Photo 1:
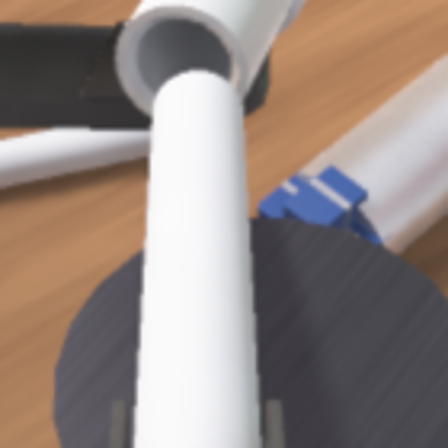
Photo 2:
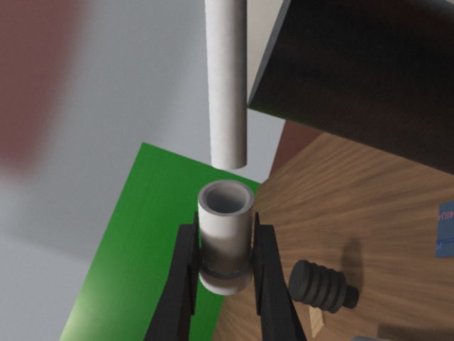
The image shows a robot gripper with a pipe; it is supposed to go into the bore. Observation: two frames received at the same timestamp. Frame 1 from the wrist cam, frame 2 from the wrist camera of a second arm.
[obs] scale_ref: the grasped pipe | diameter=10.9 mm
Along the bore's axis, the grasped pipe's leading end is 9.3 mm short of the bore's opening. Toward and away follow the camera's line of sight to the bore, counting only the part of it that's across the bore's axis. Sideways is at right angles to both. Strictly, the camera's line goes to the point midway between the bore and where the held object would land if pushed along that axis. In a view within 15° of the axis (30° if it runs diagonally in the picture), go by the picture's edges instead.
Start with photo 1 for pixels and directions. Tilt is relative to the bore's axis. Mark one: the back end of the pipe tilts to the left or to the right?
right

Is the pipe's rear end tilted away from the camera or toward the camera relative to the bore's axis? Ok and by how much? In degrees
9.1 degrees toward

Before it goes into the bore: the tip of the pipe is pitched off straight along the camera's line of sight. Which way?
Away from the lens

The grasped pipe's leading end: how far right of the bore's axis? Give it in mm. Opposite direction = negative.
+4.6

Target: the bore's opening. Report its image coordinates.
(181, 67)

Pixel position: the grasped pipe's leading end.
(198, 112)

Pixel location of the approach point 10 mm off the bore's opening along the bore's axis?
(158, 105)

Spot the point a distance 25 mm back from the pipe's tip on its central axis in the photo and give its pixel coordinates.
(198, 219)

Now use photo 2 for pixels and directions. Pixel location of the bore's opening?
(226, 196)

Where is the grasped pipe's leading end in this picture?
(229, 163)

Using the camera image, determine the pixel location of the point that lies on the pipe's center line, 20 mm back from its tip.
(228, 97)

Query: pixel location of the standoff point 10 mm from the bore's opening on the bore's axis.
(226, 171)

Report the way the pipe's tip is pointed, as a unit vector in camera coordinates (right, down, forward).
[0.02, 0.93, 0.36]

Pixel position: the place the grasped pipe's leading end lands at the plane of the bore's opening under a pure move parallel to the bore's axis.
(229, 187)

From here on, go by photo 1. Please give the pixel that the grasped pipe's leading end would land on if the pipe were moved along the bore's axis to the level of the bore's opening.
(217, 77)

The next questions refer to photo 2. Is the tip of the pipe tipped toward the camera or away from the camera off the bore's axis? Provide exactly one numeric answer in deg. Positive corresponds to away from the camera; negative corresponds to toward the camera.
-15.5

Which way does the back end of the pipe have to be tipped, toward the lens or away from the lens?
Toward the lens
